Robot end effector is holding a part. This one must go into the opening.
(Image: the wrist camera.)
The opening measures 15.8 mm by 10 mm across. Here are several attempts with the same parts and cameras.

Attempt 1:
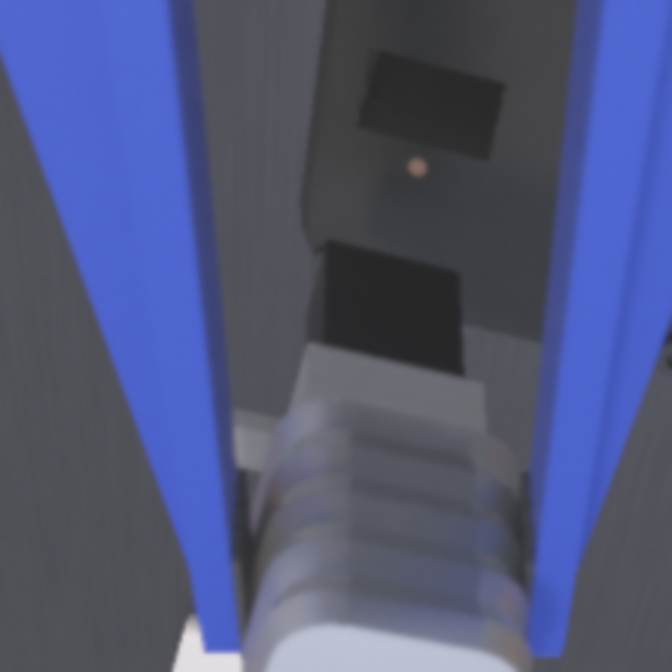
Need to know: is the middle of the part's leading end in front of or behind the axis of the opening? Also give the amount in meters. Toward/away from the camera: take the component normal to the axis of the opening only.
Behind, 0.0123 m
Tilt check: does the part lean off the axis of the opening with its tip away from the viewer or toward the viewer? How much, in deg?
Away, 5°
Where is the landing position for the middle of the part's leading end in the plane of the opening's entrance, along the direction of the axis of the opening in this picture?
(406, 196)

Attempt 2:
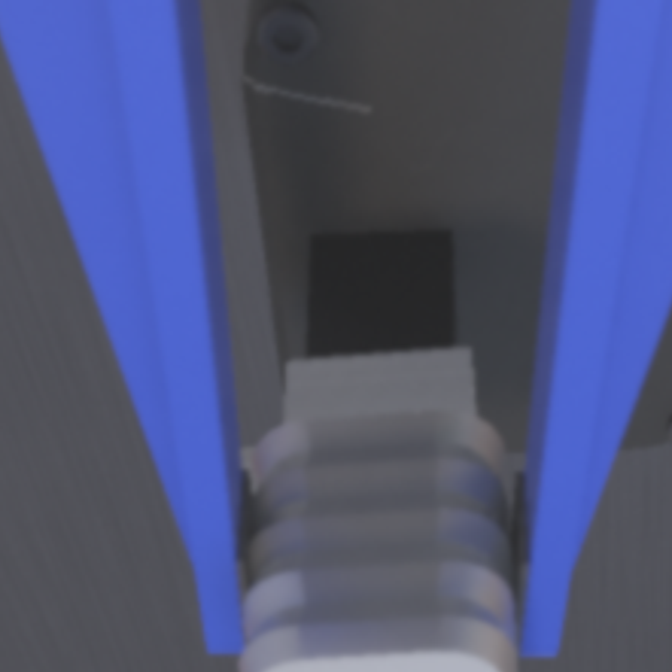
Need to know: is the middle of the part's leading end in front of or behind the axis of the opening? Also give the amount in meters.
In front, 0.0001 m
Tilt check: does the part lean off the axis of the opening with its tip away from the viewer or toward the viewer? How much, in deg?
0°
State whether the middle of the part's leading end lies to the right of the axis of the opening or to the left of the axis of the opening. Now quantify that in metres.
Right, 0.0001 m
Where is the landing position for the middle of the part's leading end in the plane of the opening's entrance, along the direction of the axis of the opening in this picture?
(384, 269)

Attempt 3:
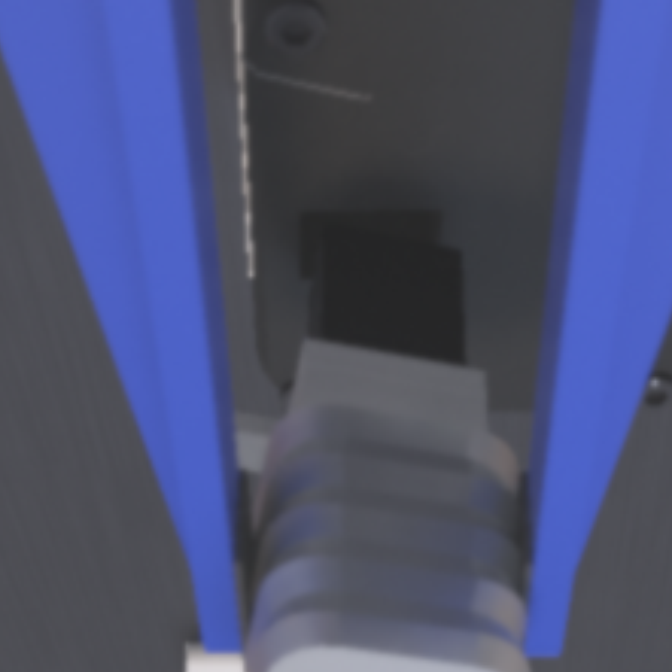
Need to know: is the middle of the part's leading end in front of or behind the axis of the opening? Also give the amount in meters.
Behind, 0.0011 m
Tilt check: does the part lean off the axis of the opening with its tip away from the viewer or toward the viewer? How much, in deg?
Away, 7°
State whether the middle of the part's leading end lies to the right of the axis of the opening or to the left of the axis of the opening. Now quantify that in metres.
Right, 0.0014 m
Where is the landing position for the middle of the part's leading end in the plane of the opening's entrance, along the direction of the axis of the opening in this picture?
(383, 251)

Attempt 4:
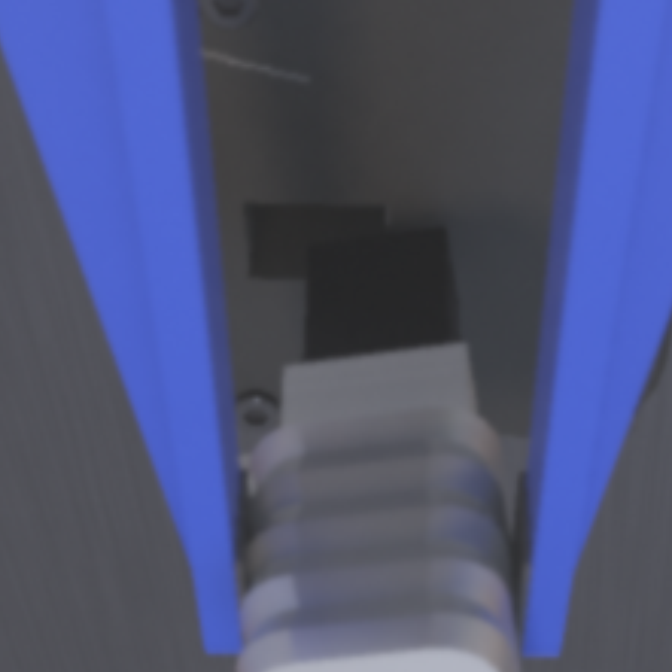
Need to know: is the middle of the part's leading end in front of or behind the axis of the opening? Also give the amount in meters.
Behind, 0.0011 m
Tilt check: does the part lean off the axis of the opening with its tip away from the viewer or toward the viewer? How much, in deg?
0°
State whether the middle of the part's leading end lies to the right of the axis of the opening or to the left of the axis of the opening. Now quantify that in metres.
Right, 0.0077 m
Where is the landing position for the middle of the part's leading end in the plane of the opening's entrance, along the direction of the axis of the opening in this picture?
(384, 254)

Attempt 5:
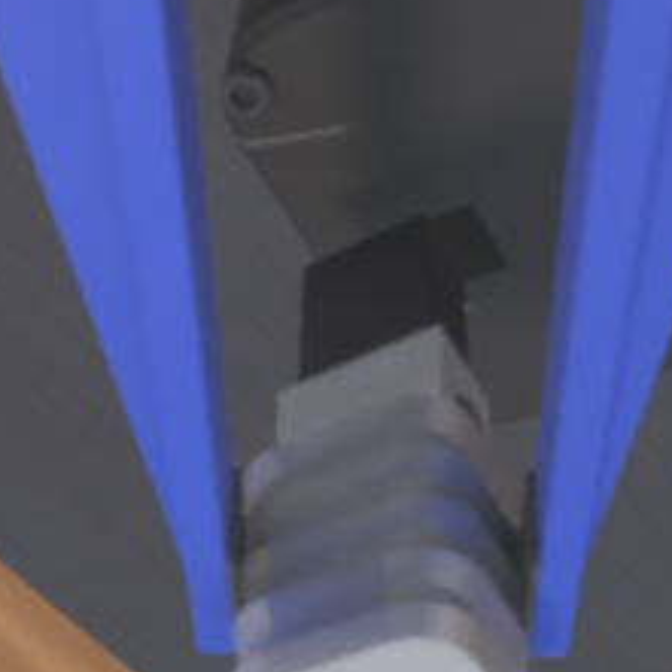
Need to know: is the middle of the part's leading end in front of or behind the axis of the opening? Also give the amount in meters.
In front, 0.0072 m
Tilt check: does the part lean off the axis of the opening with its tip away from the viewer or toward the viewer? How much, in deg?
Away, 2°
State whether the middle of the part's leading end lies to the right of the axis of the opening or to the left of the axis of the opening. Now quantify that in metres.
Left, 0.0052 m
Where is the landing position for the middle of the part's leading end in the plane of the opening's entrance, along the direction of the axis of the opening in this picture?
(392, 202)

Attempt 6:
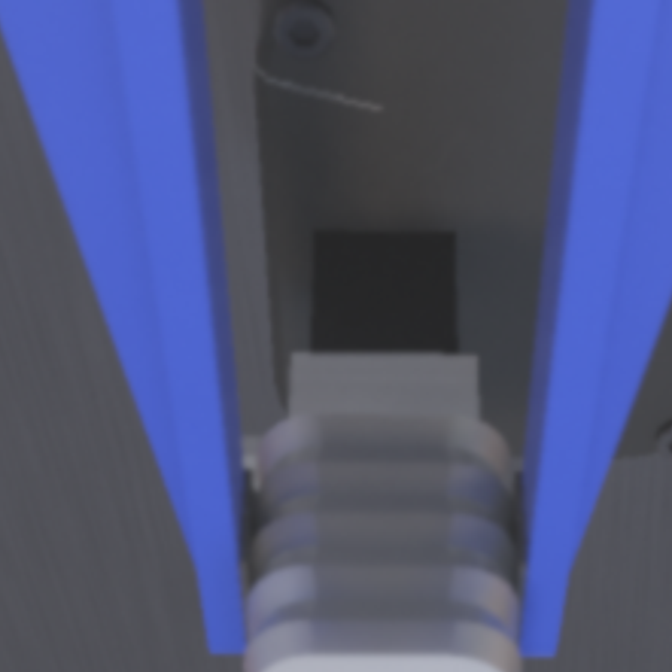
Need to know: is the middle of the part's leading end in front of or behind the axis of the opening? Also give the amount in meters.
0.0000 m
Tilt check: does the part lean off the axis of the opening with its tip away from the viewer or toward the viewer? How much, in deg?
0°
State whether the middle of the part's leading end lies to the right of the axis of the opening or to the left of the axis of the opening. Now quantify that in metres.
0.0000 m
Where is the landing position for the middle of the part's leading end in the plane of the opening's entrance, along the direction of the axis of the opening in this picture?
(384, 269)

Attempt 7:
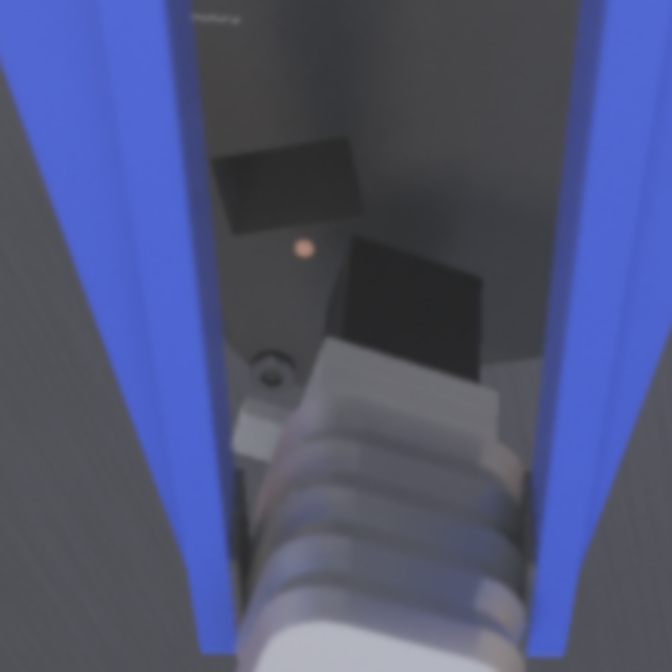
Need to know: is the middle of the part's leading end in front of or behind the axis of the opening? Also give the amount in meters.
Behind, 0.0067 m
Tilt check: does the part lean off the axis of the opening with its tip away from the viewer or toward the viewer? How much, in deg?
Away, 2°
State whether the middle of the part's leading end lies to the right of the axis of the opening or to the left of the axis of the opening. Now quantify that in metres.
Right, 0.0135 m
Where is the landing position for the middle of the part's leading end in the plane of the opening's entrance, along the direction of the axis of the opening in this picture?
(404, 245)

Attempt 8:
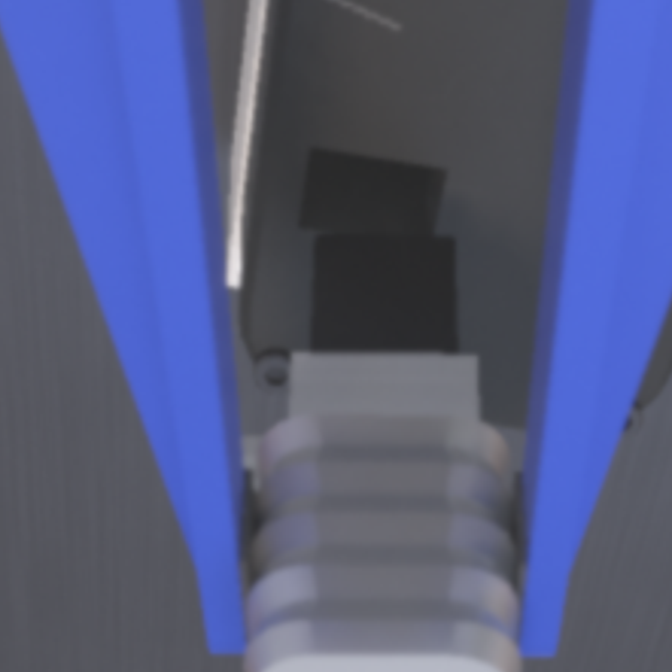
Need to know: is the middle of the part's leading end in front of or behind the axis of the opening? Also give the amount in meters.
Behind, 0.0028 m
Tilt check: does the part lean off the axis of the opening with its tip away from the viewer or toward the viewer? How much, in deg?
Toward, 5°
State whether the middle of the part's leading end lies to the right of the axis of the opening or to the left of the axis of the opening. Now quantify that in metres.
Right, 0.0009 m
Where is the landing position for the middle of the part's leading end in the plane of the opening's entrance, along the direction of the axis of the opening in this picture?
(381, 220)
